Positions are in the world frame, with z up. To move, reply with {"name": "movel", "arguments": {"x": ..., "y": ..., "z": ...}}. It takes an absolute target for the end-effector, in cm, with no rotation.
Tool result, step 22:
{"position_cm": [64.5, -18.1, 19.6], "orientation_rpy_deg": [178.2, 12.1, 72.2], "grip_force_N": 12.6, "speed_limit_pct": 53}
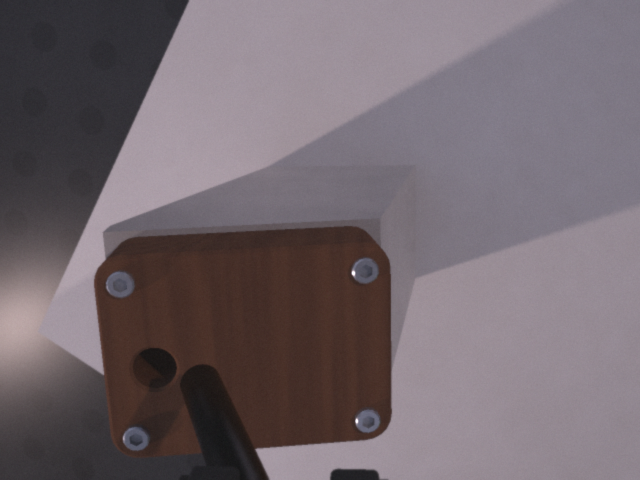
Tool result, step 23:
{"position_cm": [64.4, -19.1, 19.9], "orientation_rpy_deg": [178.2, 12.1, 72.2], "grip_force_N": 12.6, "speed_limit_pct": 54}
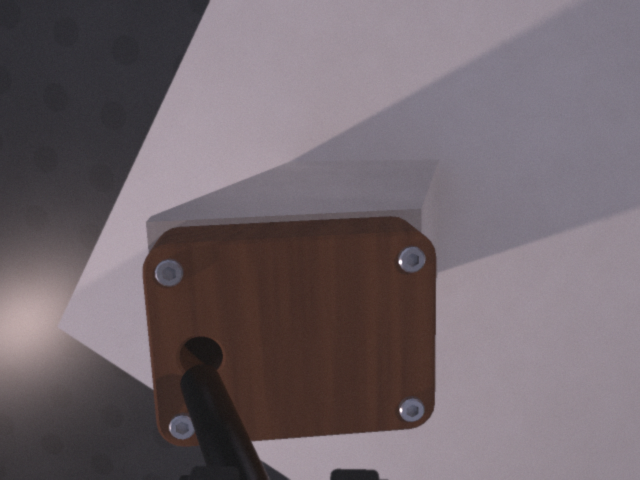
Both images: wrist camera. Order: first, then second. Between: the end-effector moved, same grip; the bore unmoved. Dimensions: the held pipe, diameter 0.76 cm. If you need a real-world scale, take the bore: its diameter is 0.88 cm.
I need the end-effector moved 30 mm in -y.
{"name": "movel", "arguments": {"x": 64.4, "y": -22.1, "z": 19.9}}
